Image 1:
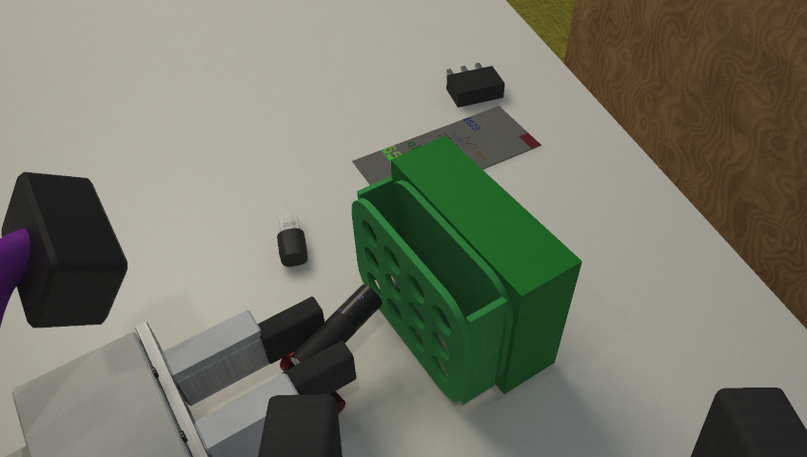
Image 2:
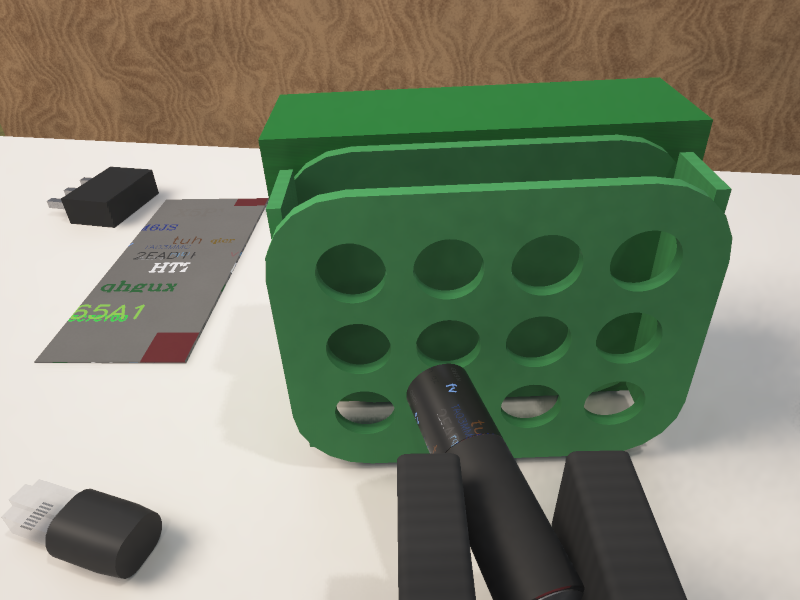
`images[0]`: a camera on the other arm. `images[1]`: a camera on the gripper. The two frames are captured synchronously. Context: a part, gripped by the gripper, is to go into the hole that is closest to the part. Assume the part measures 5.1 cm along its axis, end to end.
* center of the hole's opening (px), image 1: (393, 286)
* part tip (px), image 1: (372, 294)
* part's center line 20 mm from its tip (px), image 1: (344, 322)
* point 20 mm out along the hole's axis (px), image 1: (358, 304)
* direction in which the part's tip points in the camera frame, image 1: [0.64, -0.63, 0.44]
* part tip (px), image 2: (436, 386)
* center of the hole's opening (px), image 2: (448, 346)
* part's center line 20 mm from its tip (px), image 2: (473, 460)
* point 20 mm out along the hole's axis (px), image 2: (456, 409)
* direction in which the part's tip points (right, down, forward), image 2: [-0.31, -0.61, 0.73]
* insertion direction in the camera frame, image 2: [-0.01, -0.58, 0.82]
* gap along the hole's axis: 10.4 mm
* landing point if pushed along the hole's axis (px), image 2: (434, 355)
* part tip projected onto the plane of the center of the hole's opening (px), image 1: (389, 285)
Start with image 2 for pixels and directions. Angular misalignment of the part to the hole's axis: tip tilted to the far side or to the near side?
near side
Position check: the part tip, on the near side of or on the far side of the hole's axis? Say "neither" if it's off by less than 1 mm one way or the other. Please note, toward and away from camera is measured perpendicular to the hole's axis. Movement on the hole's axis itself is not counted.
far side
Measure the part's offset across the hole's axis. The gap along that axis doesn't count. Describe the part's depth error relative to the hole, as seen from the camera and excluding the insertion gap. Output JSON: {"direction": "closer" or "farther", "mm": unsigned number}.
{"direction": "farther", "mm": 2.3}
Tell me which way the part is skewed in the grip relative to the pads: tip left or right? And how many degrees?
17.0° left
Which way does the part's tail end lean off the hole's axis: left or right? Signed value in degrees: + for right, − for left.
16.4
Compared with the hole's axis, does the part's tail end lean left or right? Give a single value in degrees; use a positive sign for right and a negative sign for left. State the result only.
16.4
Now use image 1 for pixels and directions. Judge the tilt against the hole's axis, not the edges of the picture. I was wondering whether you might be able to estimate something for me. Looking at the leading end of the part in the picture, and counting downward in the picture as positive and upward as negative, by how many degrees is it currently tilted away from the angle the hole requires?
-16.9°
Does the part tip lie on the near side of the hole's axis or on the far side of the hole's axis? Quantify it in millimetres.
3.9 mm to the far side
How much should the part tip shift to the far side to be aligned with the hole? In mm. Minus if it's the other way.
-3.9
